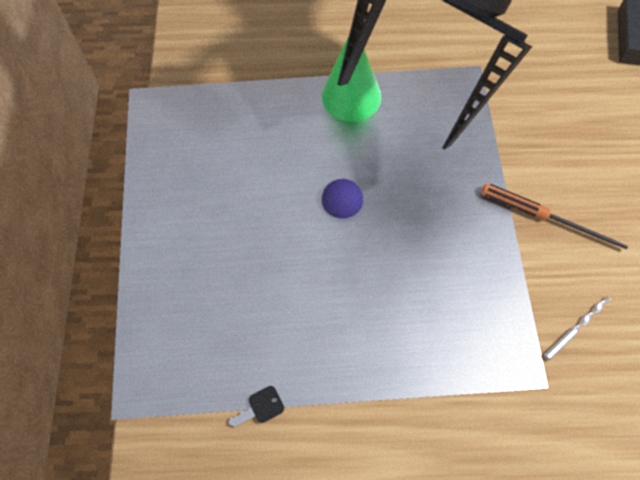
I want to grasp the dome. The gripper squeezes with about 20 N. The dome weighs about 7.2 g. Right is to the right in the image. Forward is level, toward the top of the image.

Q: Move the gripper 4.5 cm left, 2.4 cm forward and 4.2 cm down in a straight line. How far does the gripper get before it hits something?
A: All the way
